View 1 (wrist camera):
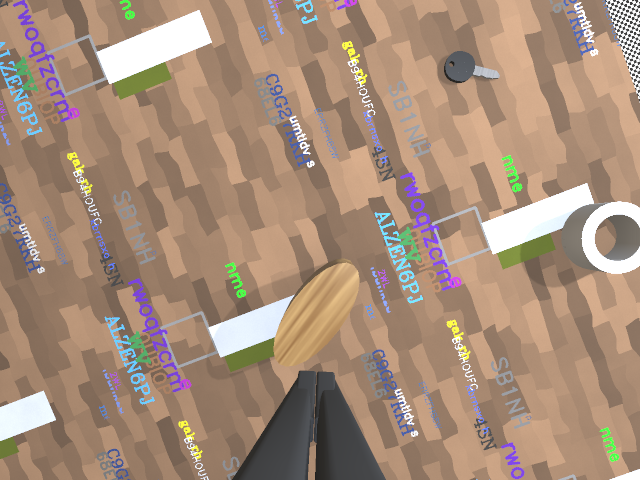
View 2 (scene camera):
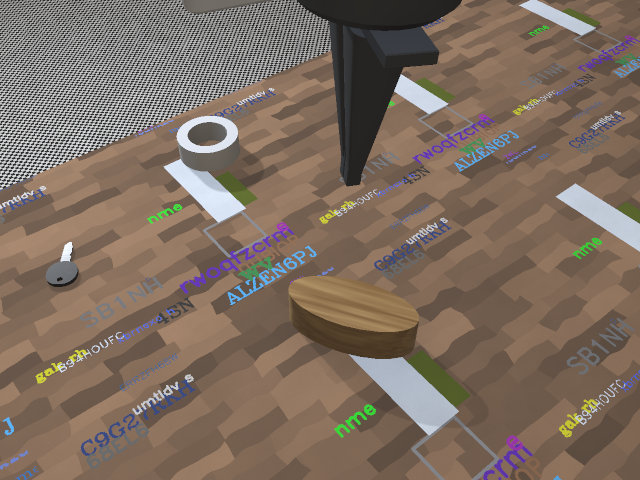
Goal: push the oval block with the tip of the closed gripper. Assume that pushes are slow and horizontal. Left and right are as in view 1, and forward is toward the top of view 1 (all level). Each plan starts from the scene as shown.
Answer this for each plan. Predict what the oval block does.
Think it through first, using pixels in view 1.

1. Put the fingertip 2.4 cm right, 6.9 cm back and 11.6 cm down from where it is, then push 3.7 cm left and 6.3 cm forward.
Center of mass: [316, 309]
Path: [352, 396] to [301, 309]
Looking along the push, its line passes 1.0 cm left of the center of mass.
Pushing on the left turns it clockwise.
Answer: It slides, and turns clockwise by about 35° (seen from above).

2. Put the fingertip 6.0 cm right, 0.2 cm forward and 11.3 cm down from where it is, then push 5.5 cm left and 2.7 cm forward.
Center of mass: [316, 309]
Path: [405, 301] to [327, 263]
Looking along the push, its line passes 3.3 cm right of the center of mass.
Pushing on the right turns it counterclockwise.
Answer: It slides, and turns counterclockwise by about 35° (seen from above).

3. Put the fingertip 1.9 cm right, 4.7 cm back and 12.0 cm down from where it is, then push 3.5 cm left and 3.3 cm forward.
Center of mass: [316, 309]
Path: [345, 364] to [298, 319]
Looking along the push, its line passes 1.6 cm left of the center of mass.
Pushing on the left turns it clockwise.
Answer: It slides, and turns clockwise by about 35° (seen from above).

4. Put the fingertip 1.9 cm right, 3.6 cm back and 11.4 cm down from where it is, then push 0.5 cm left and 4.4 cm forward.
Center of mass: [316, 309]
Path: [346, 353] to [338, 293]
Looking along the push, its line passes 1.7 cm right of the center of mass.
Pushing on the right turns it counterclockwise.
Answer: It slides, and turns counterclockwise by about 25° (seen from above).

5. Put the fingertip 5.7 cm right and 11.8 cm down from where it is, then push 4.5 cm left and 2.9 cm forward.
Center of mass: [316, 309]
Path: [399, 301] to [337, 261]
Looking along the push, its line passes 3.7 cm right of the center of mass.
Pushing on the right turns it counterclockwise.
Answer: It slides, and turns counterclockwise by about 30° (seen from above).

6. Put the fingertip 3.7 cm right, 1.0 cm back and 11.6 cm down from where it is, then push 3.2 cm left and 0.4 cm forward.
Center of mass: [316, 309]
Path: [372, 316] to [328, 310]
The line of the push goes through the center of mass.
That leaves almost no lever to turn it.
Answer: It slides along with almost no turn.
